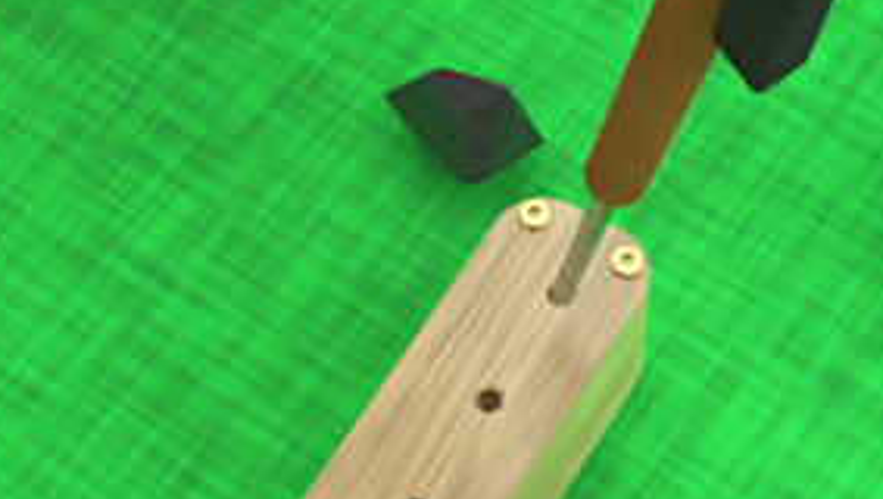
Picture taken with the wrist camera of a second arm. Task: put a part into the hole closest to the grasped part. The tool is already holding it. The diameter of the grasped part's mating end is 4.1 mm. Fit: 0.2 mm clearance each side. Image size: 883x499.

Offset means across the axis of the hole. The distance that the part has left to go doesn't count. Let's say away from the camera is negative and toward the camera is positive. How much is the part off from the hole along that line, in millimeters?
+5.9 mm

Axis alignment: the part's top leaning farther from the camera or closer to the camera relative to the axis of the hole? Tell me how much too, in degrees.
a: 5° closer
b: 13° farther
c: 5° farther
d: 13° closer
a

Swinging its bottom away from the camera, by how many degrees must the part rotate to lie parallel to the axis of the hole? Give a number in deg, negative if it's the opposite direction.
-5

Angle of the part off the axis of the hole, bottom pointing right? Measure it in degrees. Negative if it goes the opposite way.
-13

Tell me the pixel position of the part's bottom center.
[555, 306]

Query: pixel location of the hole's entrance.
[559, 291]

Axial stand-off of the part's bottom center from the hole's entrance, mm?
5.0 mm

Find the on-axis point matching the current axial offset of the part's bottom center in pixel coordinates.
[559, 275]

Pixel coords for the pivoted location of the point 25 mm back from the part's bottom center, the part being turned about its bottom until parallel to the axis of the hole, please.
[554, 218]

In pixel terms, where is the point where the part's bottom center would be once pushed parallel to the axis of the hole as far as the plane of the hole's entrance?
[556, 321]

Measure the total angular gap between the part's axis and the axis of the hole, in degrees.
14
